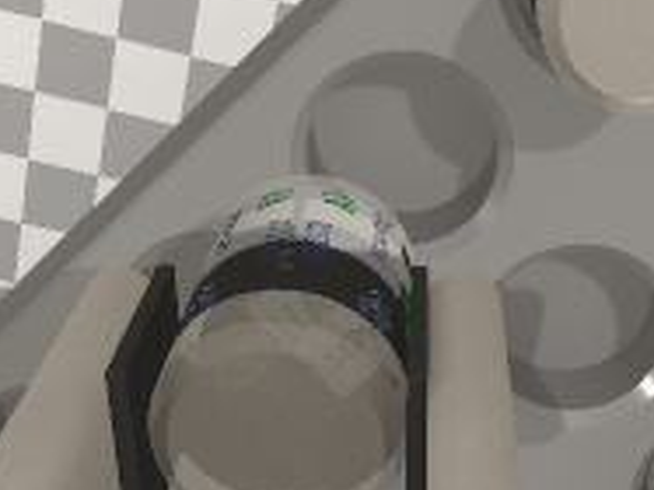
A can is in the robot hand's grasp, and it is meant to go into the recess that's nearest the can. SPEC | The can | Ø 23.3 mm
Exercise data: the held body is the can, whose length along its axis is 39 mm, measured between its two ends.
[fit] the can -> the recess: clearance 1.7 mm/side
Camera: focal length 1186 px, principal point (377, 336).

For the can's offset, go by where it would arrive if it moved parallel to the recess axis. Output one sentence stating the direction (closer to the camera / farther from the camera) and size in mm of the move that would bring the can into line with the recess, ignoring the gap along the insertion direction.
Move it 3.8 mm closer to the camera.
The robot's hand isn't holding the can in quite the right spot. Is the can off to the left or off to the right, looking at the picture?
It's off to the left.
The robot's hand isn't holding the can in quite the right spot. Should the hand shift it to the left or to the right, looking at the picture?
It should shift it to the right.
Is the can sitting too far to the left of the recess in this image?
Yes
